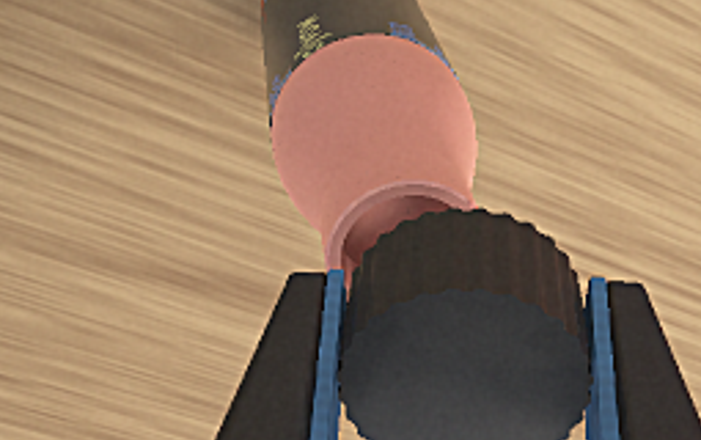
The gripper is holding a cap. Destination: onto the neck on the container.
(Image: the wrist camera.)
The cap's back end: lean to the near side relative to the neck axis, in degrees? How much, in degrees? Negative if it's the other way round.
-4.6
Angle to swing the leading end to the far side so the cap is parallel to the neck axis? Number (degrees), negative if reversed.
4.6
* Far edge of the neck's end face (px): (430, 322)
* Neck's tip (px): (408, 256)
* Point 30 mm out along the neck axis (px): (455, 414)
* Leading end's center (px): (464, 303)
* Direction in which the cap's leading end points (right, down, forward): [0.01, -0.58, 0.81]
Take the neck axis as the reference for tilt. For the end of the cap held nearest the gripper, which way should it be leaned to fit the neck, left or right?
right
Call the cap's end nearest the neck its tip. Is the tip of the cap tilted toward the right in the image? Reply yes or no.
yes
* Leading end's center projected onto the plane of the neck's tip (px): (446, 252)
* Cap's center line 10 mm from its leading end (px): (464, 367)
